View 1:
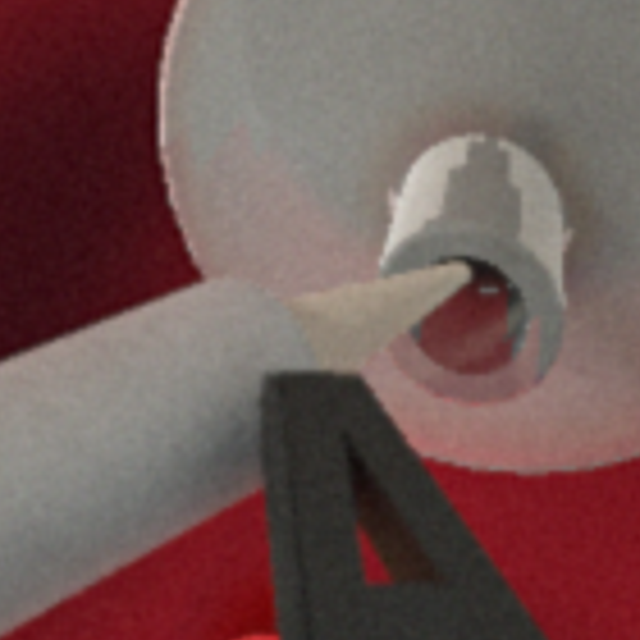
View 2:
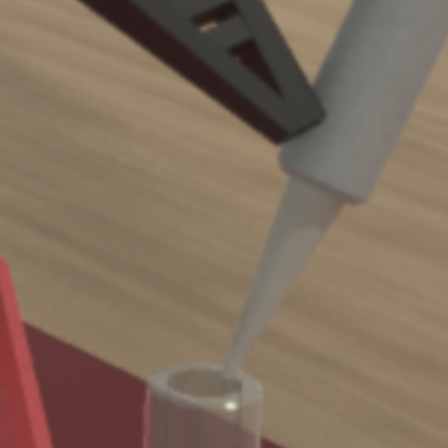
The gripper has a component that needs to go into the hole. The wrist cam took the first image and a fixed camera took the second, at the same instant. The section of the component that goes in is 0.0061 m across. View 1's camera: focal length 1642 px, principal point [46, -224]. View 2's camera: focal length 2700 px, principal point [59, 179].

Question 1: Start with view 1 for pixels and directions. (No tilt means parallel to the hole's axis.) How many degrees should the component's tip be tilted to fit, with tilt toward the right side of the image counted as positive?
-27°
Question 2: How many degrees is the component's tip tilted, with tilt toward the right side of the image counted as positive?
27°
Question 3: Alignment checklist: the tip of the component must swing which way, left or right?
left
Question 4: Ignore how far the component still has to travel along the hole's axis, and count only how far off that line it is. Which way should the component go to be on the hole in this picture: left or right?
right
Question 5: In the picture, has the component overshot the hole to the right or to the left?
It has overshot to the left.
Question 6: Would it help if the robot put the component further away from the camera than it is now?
Yes
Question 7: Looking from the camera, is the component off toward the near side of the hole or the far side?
Near side
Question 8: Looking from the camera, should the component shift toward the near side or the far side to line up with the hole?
Far side
